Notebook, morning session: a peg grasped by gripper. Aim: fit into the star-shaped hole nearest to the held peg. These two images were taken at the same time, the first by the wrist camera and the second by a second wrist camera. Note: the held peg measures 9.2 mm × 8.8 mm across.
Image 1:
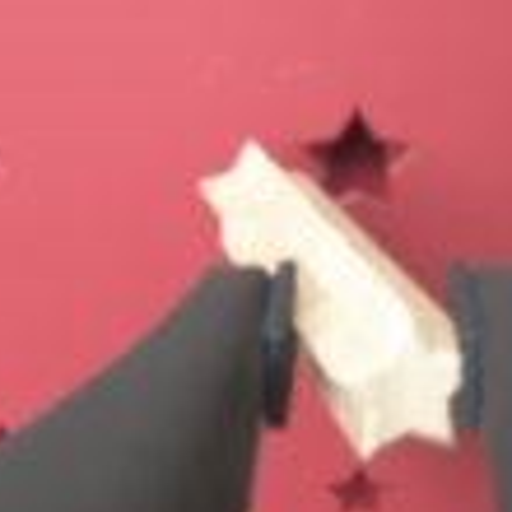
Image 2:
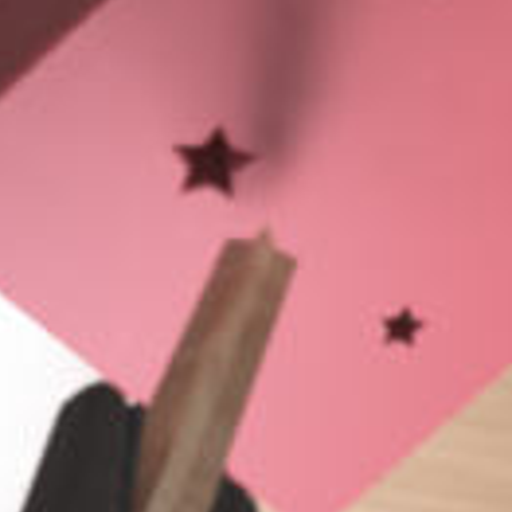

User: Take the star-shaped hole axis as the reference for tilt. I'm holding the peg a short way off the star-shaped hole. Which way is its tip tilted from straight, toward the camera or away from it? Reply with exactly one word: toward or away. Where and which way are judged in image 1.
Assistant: away
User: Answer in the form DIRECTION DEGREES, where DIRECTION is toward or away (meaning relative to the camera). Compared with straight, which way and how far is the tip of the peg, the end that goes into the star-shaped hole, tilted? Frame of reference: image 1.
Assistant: away 12
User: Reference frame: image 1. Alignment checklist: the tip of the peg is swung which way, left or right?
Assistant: left
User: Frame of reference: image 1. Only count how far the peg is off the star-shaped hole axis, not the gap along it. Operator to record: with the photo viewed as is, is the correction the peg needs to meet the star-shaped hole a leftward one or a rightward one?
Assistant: Rightward
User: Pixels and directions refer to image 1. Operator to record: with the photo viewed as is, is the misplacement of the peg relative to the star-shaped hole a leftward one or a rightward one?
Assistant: Leftward
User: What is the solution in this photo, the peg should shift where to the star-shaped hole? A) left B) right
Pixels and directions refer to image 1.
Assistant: B
